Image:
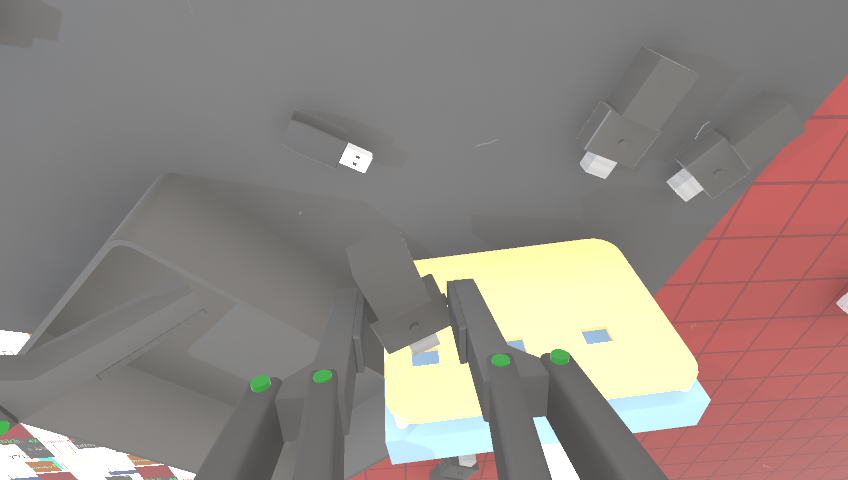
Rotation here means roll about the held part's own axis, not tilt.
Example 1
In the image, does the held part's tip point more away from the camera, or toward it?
away

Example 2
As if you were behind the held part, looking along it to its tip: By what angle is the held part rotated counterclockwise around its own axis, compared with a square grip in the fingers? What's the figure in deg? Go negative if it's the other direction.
12.3
